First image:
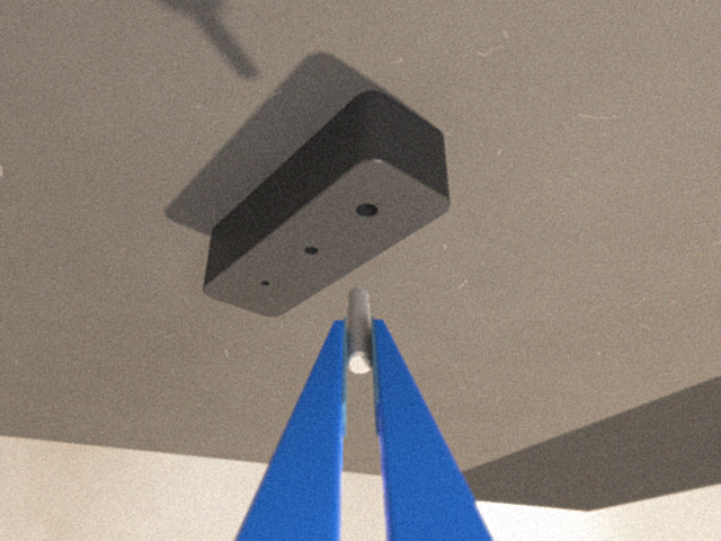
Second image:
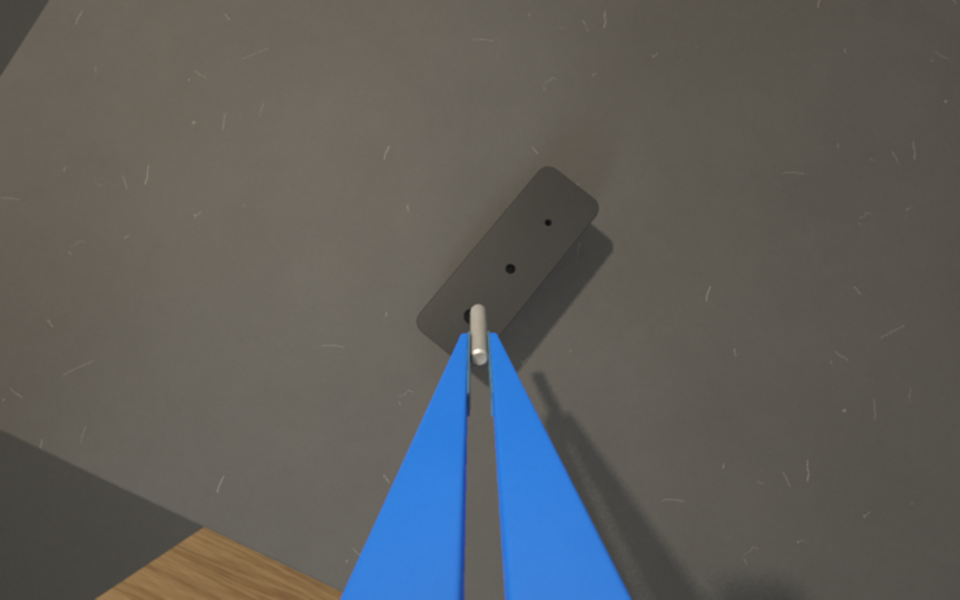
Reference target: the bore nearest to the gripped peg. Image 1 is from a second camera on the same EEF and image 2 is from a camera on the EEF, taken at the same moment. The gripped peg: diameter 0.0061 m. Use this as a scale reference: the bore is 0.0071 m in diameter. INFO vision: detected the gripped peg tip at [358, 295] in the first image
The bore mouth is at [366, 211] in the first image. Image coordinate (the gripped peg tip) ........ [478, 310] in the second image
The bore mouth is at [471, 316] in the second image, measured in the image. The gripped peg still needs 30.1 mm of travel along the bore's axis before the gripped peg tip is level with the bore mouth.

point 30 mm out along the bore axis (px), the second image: [471, 310]

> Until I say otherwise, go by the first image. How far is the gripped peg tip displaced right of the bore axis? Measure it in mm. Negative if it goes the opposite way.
-2.6

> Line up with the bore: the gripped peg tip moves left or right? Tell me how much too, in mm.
right, 2.6 mm

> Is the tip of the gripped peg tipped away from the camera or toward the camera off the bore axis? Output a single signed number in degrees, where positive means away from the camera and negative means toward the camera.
33

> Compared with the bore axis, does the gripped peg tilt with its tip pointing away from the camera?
yes
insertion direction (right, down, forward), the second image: [-0.02, 0.12, 0.99]
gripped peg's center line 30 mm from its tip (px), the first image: [359, 354]
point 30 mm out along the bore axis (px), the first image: [367, 295]

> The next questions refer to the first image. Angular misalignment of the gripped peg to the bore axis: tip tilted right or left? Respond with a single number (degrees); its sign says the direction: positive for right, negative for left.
-1
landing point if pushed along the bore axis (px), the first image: [358, 211]
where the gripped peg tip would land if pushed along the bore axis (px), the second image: [477, 316]
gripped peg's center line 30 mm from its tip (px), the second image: [479, 351]
